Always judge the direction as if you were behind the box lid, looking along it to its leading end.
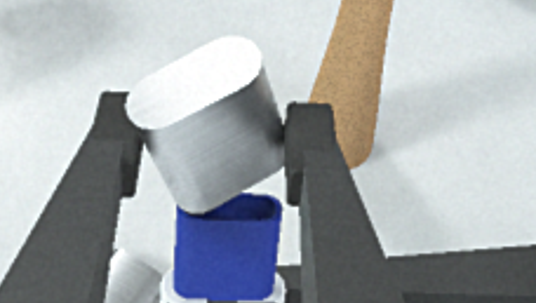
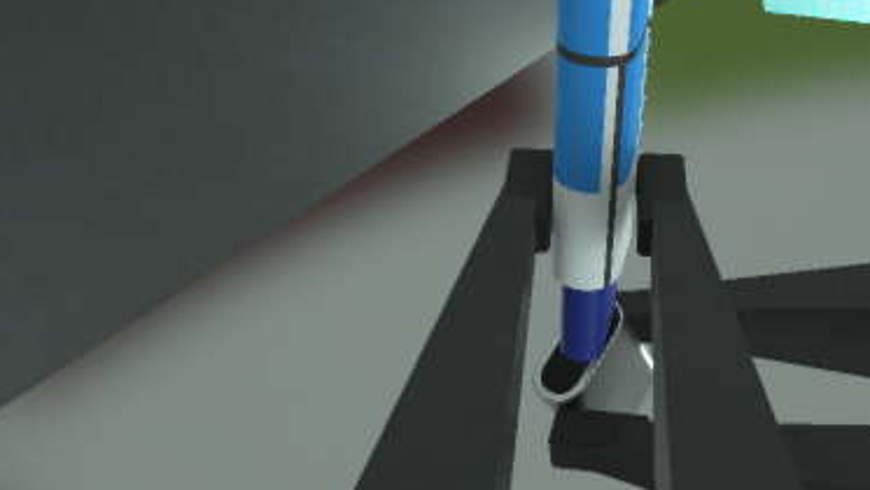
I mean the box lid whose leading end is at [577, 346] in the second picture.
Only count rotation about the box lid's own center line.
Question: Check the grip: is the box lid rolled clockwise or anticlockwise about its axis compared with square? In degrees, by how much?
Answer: 26.8° anticlockwise
